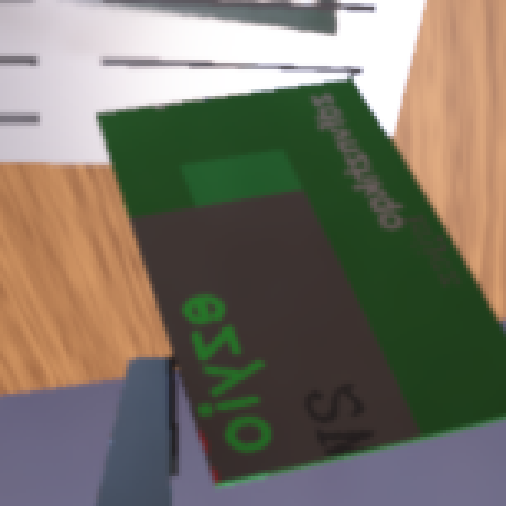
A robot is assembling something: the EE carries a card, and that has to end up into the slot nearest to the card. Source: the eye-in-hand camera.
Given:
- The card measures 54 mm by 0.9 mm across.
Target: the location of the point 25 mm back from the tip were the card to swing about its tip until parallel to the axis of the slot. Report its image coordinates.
(236, 179)
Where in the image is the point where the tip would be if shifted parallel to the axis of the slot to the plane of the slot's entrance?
(224, 58)
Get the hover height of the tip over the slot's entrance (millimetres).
12 mm
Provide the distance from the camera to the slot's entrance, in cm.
22.3 cm
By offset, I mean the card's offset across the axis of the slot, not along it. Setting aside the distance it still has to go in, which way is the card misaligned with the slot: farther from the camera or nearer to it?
Nearer
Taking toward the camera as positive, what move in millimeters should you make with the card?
-2 mm
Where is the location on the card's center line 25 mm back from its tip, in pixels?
(266, 175)
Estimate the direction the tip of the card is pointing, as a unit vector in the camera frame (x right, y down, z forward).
[-0.23, -0.72, 0.66]
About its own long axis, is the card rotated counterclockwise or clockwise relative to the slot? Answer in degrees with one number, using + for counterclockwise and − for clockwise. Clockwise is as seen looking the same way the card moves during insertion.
2
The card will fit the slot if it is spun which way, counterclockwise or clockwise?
clockwise
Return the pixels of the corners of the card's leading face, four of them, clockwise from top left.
(101, 111), (346, 76), (346, 79), (102, 115)
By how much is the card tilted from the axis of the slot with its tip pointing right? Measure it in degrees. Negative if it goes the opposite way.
-13
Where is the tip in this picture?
(227, 94)
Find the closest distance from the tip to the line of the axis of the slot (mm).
3 mm
